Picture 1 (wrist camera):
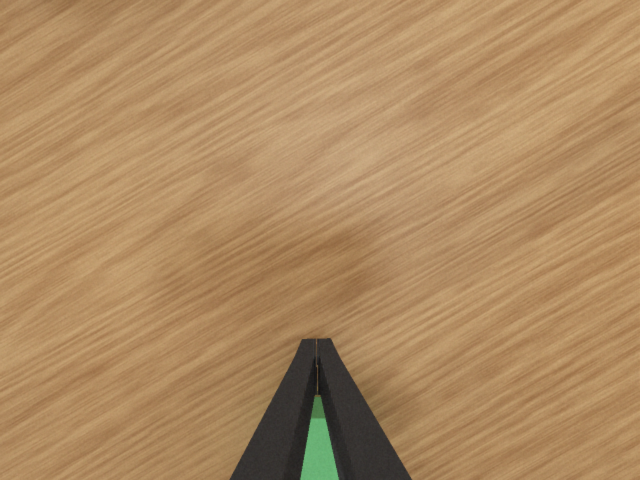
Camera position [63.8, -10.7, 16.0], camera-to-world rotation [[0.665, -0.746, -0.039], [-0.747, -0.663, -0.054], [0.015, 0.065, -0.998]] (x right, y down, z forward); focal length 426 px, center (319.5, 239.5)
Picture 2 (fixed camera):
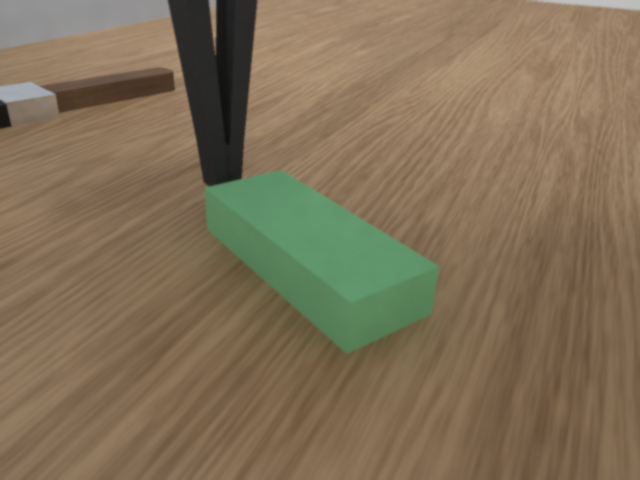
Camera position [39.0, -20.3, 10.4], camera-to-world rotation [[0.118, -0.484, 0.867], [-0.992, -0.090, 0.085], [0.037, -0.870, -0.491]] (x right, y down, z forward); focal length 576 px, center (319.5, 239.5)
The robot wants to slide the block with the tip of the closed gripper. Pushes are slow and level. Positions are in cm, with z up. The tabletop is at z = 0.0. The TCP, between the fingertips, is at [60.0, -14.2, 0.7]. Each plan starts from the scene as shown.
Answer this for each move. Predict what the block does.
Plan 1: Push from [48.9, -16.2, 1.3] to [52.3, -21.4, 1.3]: It slides, and turns counterclockwise by about 20° (seen from above).
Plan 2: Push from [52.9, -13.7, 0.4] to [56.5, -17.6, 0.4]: It slides, and turns clockwise by about 25° (seen from above).
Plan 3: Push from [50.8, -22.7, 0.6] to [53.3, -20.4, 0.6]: It slides along with almost no turn.
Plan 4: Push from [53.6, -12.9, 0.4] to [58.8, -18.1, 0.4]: It slides, and turns clockwise by about 45° (seen from above).
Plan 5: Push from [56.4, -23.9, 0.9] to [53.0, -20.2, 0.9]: It slides, and turns clockwise by about 25° (seen from above).
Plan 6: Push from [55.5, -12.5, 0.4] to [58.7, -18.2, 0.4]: It slides, and turns clockwise by about 45° (seen from above).
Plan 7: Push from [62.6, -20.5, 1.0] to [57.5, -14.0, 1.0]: It slides, and turns counterclockwise by about 35° (seen from above).
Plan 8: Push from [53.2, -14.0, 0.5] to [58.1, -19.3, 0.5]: It slides, and turns clockwise by about 50° (seen from above).
